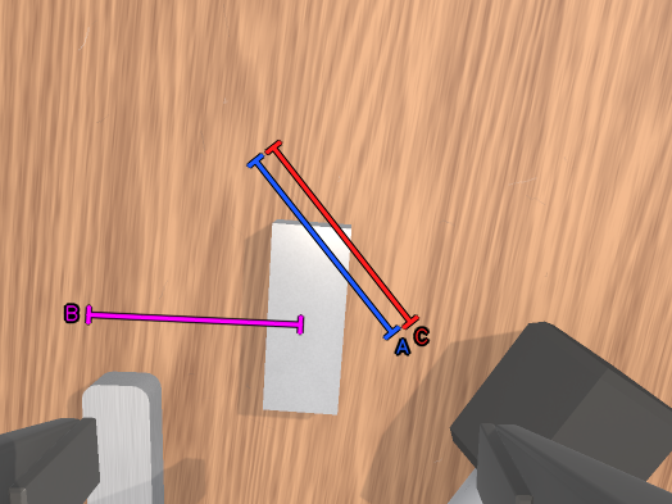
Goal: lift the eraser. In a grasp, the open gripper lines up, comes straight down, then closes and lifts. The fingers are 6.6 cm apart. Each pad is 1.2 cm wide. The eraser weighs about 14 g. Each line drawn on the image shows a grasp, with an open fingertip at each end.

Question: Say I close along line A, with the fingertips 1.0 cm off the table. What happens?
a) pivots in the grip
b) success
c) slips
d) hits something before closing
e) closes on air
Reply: c
